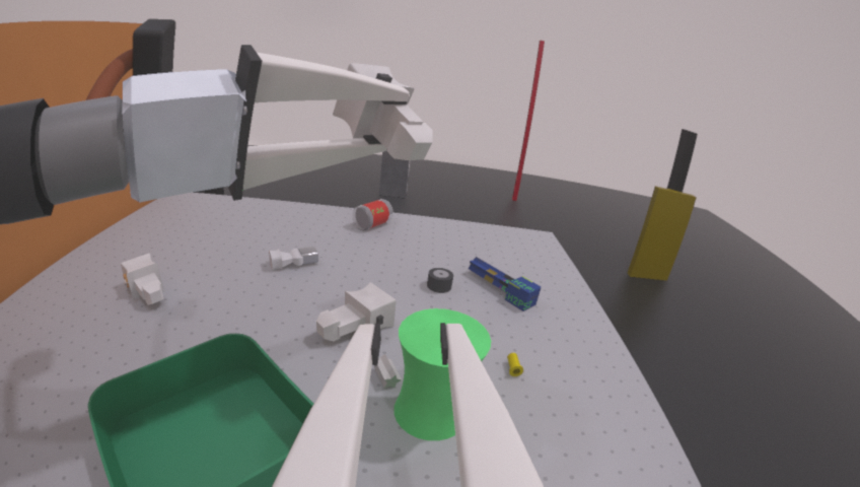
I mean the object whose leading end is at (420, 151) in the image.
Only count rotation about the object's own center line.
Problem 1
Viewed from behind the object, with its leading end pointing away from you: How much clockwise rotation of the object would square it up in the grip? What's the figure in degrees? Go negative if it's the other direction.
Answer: 1
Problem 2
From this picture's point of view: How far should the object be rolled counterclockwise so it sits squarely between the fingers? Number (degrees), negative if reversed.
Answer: 1
